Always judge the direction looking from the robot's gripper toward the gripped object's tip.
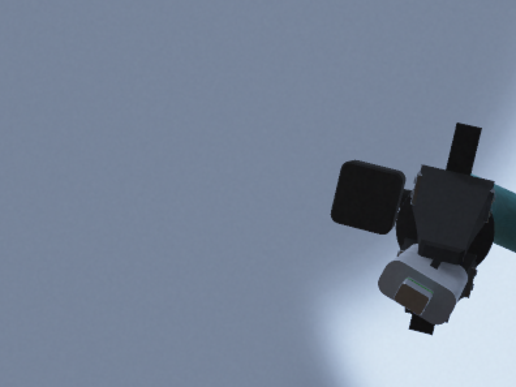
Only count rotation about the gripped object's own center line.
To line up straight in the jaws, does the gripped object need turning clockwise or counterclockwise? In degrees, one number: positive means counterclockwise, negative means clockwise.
-15.9

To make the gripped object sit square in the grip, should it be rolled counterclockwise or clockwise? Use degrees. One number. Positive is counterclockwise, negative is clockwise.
-15.9
